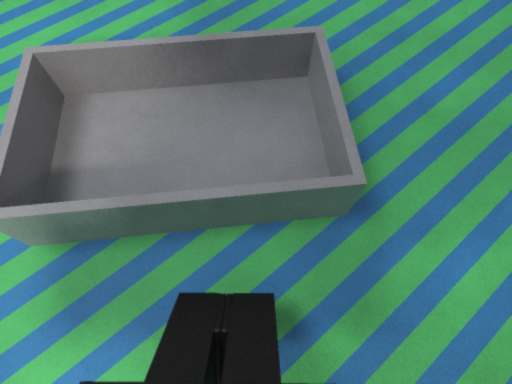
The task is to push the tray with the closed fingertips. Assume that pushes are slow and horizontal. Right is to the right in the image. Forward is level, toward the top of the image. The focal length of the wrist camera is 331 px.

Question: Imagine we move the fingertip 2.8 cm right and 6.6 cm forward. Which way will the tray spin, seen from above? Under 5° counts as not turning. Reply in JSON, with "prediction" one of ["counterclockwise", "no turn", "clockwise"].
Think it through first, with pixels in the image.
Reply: The push goes from (227, 319) to (298, 155).
In the image, it goes mostly up.
The center of mass is at (186, 136).
The push's line passes right of the center of mass.
Pushing up, right of the center of mass, turns it counterclockwise.
Answer: {"prediction": "counterclockwise"}
